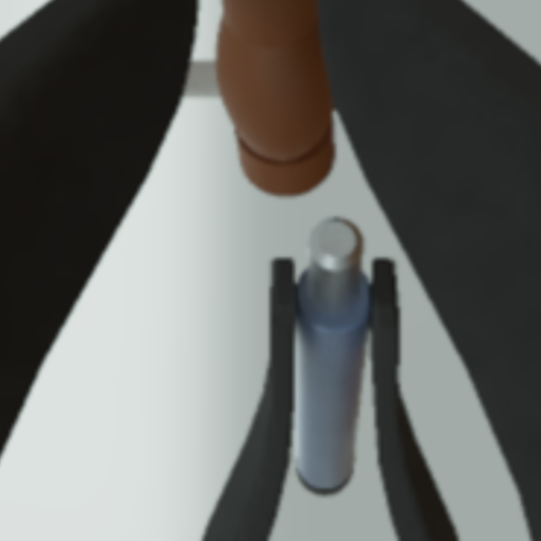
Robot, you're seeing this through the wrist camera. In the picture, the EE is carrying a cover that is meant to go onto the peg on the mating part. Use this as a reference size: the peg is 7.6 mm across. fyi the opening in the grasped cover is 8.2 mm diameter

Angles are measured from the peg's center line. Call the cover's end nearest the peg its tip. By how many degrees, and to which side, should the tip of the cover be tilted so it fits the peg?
3° to the left

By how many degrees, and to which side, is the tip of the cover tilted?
3° to the right

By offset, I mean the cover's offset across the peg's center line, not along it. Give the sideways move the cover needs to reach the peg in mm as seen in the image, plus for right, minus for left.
+6.5 mm

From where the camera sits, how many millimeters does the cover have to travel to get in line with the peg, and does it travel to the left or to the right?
6.5 mm, to the right

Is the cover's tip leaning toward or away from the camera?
It's leaning toward the camera.
